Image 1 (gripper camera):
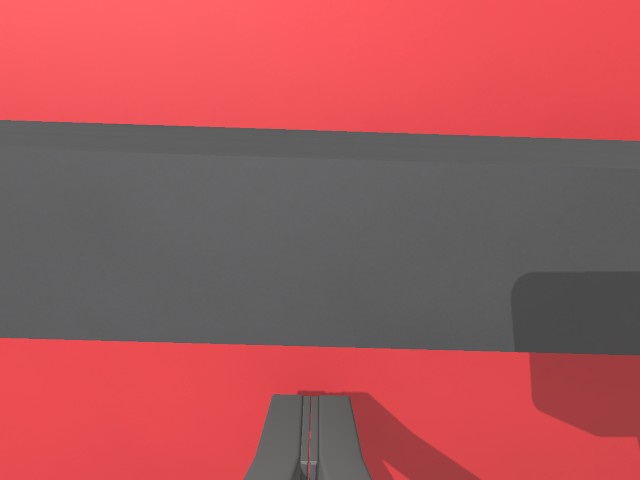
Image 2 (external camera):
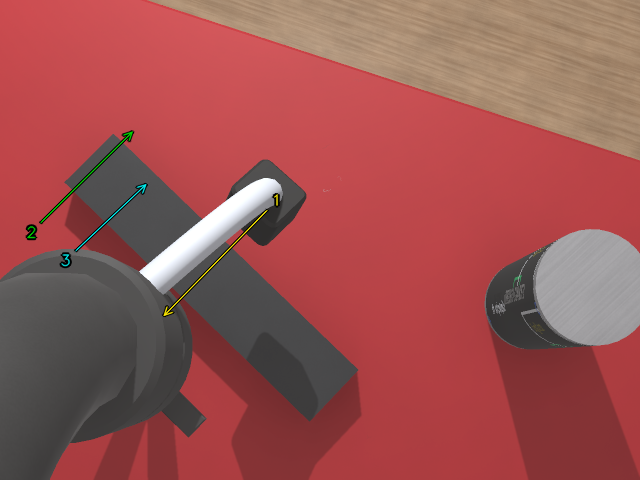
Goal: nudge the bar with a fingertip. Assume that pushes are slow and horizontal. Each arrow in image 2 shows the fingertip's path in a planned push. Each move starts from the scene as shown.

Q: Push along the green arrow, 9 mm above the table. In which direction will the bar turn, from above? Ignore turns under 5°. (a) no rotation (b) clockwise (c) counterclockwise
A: b

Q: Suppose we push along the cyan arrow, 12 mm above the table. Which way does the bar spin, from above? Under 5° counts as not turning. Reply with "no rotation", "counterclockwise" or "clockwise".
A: clockwise

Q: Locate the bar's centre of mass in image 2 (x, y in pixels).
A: (211, 276)
